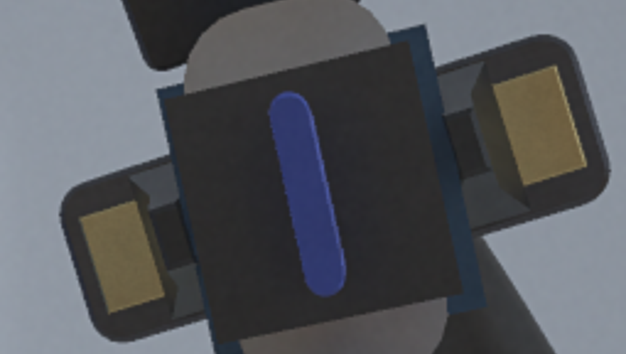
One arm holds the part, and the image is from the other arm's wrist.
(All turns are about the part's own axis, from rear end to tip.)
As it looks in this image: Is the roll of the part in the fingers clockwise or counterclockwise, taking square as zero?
clockwise

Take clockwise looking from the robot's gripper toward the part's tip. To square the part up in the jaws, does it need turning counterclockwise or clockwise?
clockwise

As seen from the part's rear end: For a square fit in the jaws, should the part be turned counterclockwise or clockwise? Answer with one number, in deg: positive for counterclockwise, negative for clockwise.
-5

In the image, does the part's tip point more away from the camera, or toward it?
toward
